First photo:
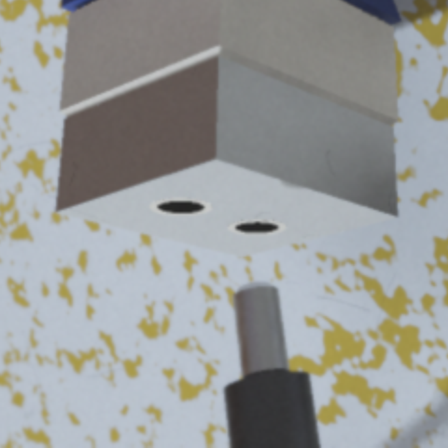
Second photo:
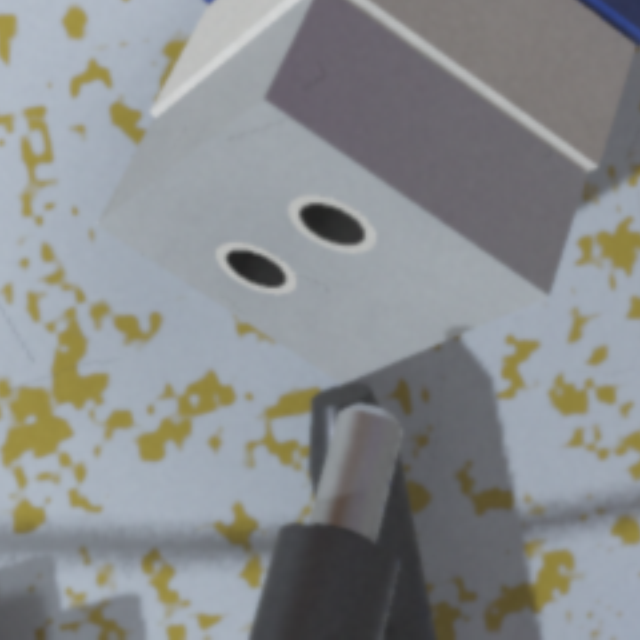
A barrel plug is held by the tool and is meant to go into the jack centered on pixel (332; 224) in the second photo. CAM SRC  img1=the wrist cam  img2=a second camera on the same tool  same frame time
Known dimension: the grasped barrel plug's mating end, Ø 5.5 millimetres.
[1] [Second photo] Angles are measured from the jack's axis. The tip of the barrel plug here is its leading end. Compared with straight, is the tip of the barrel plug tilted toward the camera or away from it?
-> The tip is tilted 6° toward the camera.

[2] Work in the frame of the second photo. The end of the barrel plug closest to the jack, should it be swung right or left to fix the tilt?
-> It should be swung right.

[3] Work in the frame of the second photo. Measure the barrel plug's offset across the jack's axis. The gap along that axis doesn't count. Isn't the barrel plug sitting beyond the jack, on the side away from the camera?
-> Yes

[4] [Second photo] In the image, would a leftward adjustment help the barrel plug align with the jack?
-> Yes

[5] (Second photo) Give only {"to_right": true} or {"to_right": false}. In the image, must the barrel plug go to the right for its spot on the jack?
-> {"to_right": false}

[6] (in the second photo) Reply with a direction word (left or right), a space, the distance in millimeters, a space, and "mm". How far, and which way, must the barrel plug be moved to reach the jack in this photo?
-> left 9 mm
